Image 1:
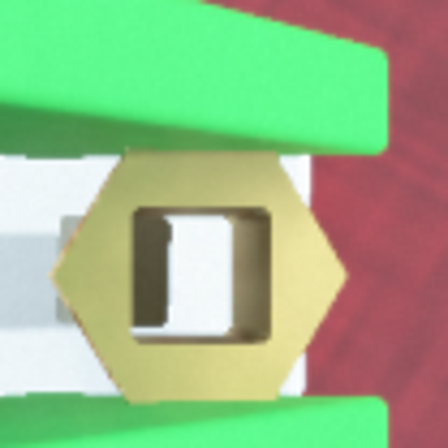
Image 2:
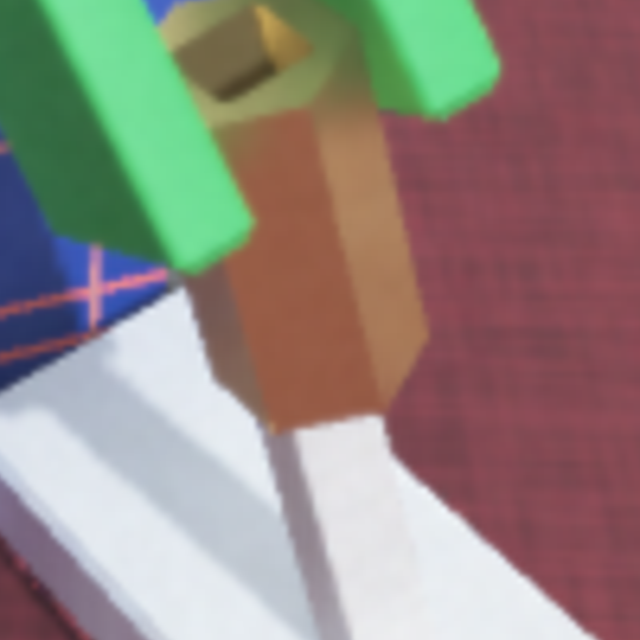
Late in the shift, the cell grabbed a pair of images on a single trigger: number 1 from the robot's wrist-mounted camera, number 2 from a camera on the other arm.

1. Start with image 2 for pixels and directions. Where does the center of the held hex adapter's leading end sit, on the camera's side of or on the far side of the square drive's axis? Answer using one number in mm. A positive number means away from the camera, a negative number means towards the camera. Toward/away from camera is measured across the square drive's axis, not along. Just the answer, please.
-3.1
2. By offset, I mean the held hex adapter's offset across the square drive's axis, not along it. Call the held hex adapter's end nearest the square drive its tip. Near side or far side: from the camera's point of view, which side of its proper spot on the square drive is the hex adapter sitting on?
Near side
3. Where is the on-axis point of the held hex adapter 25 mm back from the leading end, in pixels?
(242, 64)
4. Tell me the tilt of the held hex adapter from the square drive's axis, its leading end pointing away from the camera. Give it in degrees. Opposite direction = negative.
3
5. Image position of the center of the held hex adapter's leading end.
(320, 361)
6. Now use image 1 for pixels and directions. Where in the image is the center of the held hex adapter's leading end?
(172, 275)
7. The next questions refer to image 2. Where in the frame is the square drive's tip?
(296, 340)
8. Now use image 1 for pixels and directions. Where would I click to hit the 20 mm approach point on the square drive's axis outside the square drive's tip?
(110, 263)
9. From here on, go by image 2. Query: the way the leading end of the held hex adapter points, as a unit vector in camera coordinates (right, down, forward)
[0.29, 0.70, 0.65]
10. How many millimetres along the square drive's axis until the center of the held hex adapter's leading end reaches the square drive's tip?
0.4 mm
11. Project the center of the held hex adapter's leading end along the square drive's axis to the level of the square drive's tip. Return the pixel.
(321, 366)
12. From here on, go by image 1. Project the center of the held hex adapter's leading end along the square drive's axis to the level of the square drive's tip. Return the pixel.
(172, 275)
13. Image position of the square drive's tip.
(114, 270)
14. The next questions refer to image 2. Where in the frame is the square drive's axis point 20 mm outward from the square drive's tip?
(230, 100)
